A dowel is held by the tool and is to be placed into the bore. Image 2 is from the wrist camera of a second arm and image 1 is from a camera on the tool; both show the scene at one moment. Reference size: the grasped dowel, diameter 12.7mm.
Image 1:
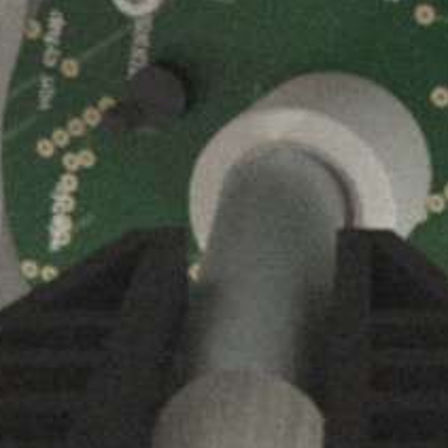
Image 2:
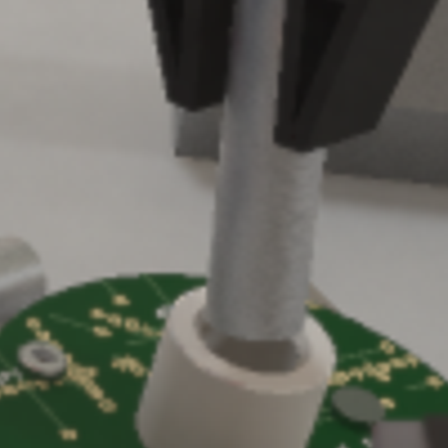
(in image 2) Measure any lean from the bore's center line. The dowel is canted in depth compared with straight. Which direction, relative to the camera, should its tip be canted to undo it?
Away from the camera
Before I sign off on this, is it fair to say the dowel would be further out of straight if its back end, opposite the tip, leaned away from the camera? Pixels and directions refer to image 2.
Yes
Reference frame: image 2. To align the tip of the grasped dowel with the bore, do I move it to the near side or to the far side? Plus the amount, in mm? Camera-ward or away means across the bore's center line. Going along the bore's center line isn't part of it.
far side, 0.8 mm
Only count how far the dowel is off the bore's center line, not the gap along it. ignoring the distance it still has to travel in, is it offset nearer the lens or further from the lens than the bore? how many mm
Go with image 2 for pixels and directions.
nearer the lens, 0.8 mm
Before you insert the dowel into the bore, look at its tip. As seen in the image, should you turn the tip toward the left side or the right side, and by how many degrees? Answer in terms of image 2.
The left side, 12 degrees
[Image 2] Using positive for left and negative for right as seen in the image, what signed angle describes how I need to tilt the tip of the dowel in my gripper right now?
12°
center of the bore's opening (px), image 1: (290, 212)
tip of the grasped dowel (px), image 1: (280, 212)
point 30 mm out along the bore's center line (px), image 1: (187, 315)
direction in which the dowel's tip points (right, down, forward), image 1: [0.00, -0.26, 0.97]
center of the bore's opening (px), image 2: (252, 336)
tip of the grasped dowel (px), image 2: (254, 318)
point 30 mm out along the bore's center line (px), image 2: (319, 139)
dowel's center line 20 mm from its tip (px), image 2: (270, 171)
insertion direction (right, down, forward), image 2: [-0.23, 0.81, 0.54]
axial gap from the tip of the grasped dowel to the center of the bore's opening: 3.1 mm
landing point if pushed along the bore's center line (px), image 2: (248, 338)
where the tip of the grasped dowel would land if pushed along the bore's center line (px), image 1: (289, 203)
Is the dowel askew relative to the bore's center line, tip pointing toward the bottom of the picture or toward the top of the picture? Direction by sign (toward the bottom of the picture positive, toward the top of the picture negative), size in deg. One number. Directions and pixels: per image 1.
-1
